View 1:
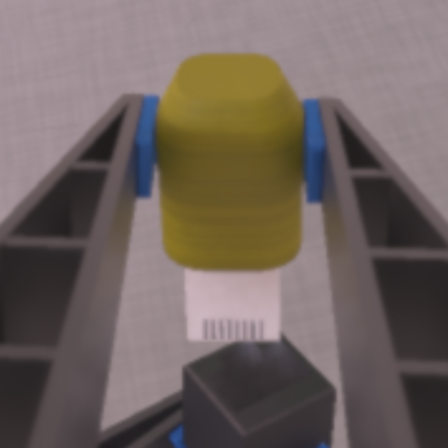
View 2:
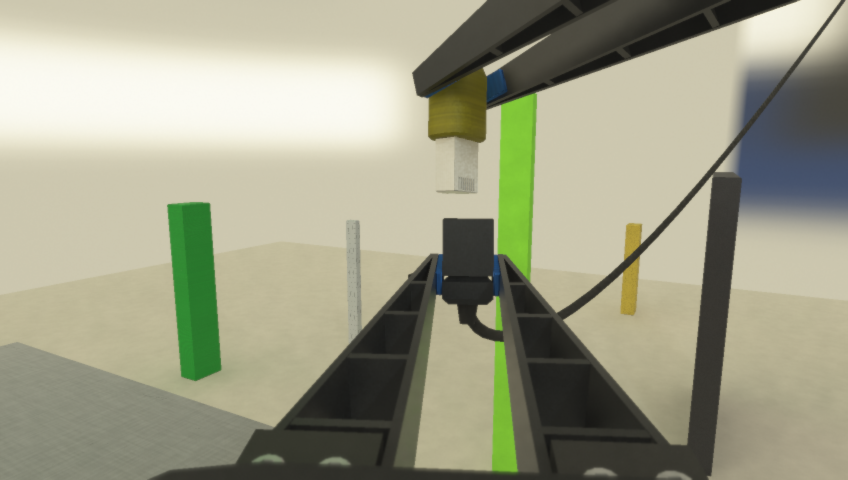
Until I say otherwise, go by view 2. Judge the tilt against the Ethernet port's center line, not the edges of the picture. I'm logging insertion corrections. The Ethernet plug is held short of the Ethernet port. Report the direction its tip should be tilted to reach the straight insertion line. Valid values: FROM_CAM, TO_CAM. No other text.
TO_CAM

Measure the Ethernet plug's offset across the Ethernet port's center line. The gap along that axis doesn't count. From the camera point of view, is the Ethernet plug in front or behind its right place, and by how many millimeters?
In front, 2 mm

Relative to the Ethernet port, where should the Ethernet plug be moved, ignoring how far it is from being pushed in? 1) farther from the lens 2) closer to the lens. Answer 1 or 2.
1

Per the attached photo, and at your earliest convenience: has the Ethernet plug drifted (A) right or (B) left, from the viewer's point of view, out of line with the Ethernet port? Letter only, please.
B

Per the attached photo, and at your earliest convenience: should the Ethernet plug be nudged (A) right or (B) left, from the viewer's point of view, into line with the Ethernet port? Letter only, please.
A
